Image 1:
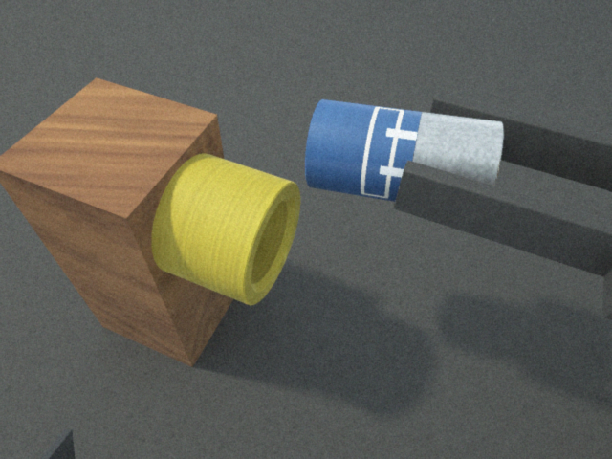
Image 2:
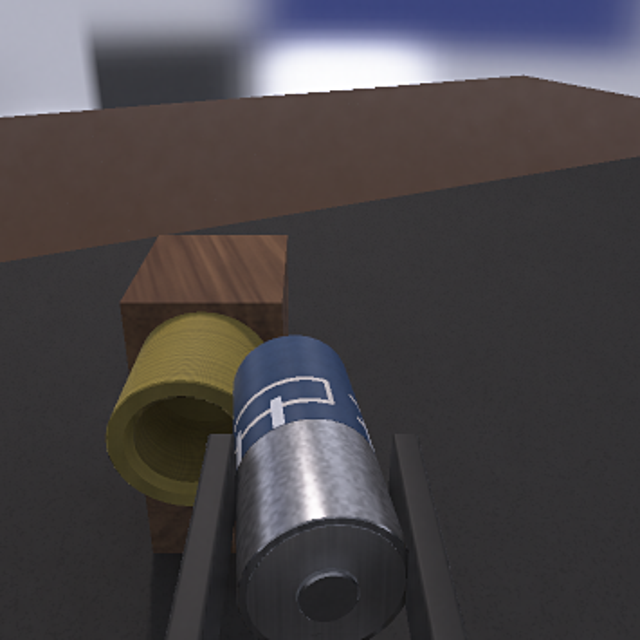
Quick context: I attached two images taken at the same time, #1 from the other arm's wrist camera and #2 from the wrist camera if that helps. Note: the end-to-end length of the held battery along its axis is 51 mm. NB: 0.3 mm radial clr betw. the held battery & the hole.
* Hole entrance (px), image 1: (275, 244)
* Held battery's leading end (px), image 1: (316, 144)
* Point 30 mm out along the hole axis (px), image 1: (370, 279)
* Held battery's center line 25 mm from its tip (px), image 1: (400, 156)
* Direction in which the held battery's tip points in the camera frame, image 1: [-0.96, -0.18, 0.21]
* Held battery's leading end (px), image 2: (290, 385)
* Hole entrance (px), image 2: (186, 447)
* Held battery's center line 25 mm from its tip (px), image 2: (304, 465)
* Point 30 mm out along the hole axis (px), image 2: (155, 564)
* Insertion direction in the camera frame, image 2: [0.00, -0.36, 0.93]
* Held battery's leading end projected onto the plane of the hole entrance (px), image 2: (290, 380)
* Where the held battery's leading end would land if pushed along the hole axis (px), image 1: (310, 142)
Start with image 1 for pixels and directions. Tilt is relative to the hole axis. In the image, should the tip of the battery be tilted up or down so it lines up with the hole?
up
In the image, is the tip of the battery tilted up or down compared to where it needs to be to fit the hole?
down
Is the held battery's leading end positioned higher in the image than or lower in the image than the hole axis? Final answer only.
Higher
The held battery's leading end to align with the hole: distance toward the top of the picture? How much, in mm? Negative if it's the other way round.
-32
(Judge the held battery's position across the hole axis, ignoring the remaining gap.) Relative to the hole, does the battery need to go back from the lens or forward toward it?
Forward toward the lens, 1 mm.
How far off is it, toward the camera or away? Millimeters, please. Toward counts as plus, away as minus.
-1 mm
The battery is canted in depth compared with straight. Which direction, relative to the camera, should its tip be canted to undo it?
Away from the camera
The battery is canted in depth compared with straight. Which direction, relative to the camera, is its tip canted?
Toward the camera
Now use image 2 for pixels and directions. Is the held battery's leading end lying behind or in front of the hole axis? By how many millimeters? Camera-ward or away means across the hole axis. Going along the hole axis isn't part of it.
24 mm in front
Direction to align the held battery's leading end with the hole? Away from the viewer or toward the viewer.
Away
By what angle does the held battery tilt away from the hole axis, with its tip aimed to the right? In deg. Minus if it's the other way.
-7
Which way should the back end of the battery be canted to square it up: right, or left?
It should be canted left.
